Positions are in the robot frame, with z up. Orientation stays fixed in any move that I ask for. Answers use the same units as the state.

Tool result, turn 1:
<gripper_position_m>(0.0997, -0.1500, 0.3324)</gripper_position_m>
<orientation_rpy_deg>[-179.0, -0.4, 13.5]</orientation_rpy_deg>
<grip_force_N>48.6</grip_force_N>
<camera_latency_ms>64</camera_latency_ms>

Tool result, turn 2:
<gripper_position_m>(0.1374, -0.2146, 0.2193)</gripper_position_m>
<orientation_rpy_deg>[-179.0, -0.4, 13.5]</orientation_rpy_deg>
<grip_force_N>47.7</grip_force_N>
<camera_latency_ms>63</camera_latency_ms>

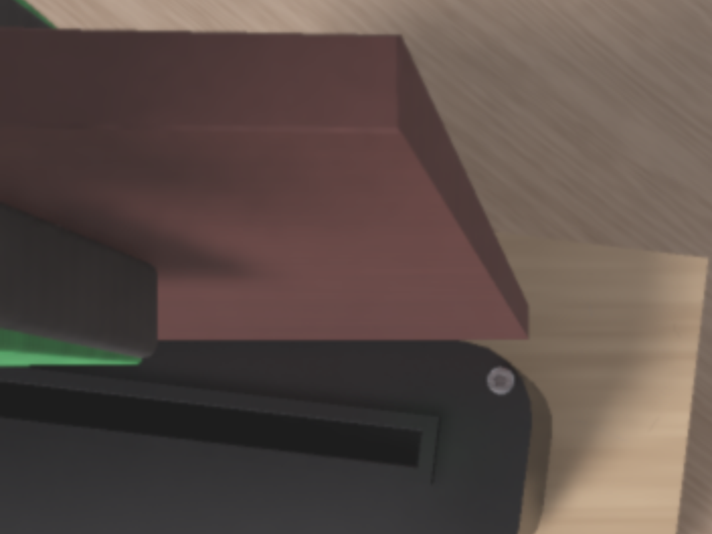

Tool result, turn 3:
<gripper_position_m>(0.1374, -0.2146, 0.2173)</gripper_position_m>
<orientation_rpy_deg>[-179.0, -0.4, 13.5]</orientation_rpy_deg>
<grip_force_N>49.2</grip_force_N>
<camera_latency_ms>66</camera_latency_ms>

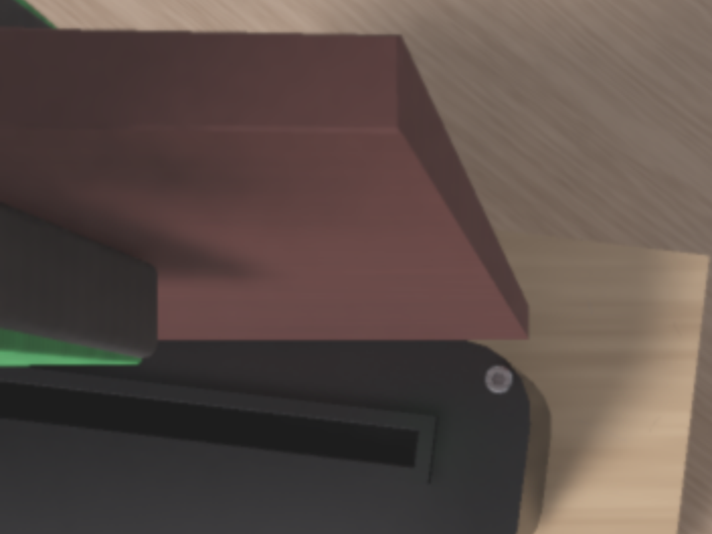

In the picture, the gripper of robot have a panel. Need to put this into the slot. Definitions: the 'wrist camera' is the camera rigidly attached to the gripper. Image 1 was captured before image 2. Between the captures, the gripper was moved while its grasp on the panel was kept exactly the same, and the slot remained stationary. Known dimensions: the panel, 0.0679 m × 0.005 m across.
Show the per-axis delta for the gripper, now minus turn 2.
(0.0000, 0.0000, -0.0020)

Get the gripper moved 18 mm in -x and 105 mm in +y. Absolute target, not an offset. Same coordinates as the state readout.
(0.1194, -0.1096, 0.2173)
